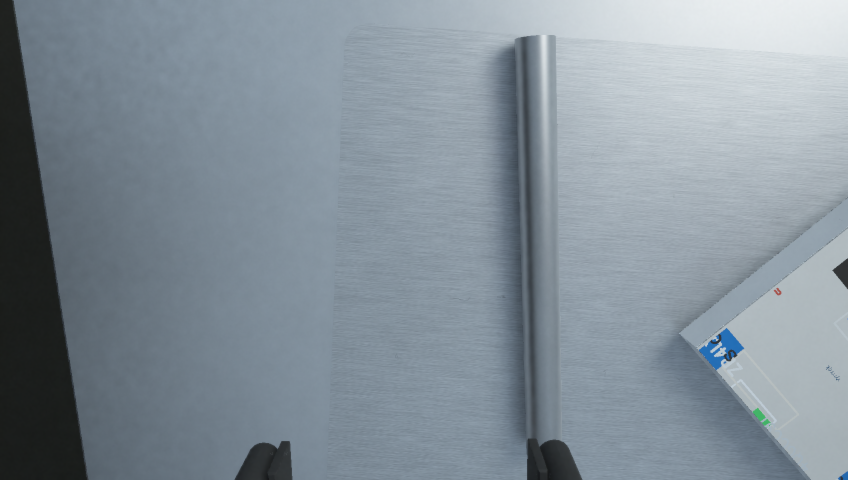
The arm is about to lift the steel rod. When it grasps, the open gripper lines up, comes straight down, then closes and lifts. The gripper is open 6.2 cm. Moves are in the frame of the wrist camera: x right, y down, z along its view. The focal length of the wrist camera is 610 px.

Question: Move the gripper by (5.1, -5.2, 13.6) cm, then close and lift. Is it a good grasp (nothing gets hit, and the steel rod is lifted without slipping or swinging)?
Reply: Yes

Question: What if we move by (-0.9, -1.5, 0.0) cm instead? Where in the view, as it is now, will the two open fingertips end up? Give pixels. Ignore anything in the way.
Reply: (259, 416) and (494, 414)

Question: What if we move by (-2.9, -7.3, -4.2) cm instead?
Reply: (98, 185) and (413, 181)
